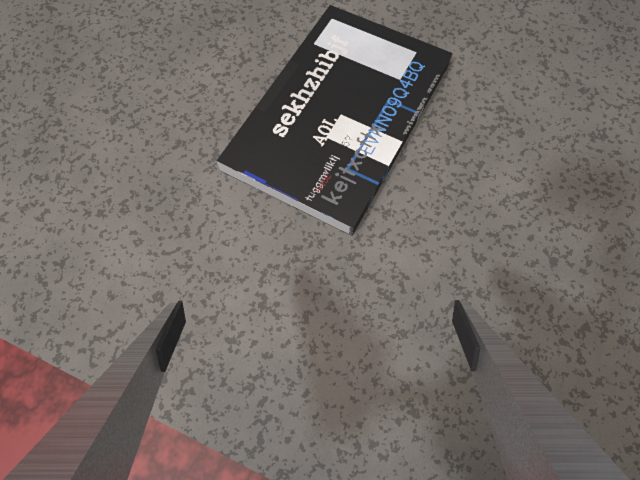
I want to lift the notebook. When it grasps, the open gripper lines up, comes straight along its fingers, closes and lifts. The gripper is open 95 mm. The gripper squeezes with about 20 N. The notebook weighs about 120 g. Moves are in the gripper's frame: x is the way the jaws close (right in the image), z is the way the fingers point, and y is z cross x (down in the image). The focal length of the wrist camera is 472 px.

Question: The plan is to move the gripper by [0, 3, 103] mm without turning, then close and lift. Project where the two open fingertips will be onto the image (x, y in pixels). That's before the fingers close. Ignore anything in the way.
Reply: [234, 203] and [407, 202]

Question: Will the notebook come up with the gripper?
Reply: No.
